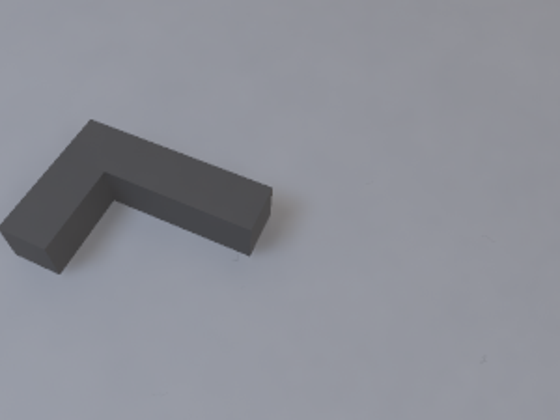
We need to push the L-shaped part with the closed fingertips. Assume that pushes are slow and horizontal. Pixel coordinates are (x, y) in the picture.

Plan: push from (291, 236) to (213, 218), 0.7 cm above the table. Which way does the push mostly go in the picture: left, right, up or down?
left

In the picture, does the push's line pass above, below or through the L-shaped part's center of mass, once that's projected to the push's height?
Through it

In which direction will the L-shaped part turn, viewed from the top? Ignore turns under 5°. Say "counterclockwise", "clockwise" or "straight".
straight
